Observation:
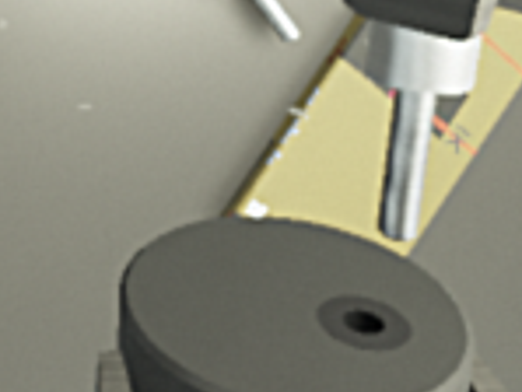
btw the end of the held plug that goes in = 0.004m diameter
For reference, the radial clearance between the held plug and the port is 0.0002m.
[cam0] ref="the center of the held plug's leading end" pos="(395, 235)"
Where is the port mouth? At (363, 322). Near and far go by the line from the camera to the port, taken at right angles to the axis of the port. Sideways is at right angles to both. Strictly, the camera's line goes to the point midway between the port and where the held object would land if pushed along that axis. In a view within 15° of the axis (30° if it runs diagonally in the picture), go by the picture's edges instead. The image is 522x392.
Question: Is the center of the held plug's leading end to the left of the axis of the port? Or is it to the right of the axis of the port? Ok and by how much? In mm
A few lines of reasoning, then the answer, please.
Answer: Tip at (395, 235), port at (363, 322)
Gap along the axis ≈ 11.4 mm
Pushed straight in, it lands at (383, 323)
Its miss has a component of 20.3 px to the right
Scale that way ≈ 9.94 px/mm
Offset = 20.3 / 9.94 = 2.0 mm
So: 2.0 mm right
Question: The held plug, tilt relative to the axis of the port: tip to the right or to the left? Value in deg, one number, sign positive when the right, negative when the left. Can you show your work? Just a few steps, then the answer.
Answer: Tip at (395, 235)
20 mm back along its center line: (419, 58)
If it were straight, that would be at (418, 63)
The difference has a component of 1.0 px to the right
At about 10.95 px/mm, that's 1.0 / 10.95 = 0.1 mm
Its back end leans asin(0.1 / 20) = 0° that way
So: 0
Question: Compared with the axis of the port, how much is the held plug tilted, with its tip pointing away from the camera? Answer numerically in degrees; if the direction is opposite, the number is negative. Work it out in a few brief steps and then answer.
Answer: Tip at (395, 235)
20 mm back along its center line: (419, 58)
If it were straight, that would be at (418, 63)
The difference has a component of 5.9 px further from the camera
At about 3.48 px/mm, that's 5.9 / 3.48 = 1.7 mm
Its back end leans asin(1.7 / 20) = 5° that way, so its tip points nearer to the camera
So: -5
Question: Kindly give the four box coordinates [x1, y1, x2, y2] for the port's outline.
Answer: [342, 310, 384, 335]
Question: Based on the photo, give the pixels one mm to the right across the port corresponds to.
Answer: 9.9
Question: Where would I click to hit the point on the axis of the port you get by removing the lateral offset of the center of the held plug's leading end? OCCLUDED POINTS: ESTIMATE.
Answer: (374, 234)
